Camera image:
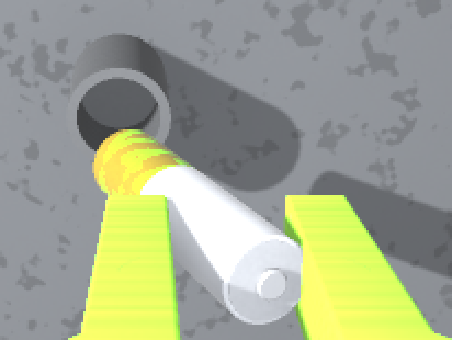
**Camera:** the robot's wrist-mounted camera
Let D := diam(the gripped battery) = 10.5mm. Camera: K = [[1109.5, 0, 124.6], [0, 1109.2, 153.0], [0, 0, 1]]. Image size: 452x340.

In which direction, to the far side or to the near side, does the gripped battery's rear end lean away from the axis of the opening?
near side

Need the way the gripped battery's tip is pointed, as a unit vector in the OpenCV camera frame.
[-0.35, -0.28, 0.89]

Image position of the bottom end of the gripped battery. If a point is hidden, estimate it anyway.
(126, 163)

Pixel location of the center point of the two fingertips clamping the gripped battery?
(225, 234)

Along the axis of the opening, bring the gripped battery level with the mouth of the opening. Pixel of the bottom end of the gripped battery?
(126, 140)

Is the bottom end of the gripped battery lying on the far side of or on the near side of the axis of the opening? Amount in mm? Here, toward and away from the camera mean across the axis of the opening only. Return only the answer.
4 mm to the far side

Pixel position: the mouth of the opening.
(118, 118)

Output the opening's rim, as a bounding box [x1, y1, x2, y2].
[76, 78, 160, 157]

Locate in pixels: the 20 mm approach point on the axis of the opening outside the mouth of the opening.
(117, 163)

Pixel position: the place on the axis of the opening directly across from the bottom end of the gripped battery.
(118, 140)

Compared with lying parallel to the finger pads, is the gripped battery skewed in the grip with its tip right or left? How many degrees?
20 degrees left

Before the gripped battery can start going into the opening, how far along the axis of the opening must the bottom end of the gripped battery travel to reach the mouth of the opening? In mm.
10 mm

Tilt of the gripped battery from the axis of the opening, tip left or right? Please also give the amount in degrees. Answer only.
20 degrees left

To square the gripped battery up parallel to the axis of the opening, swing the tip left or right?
right
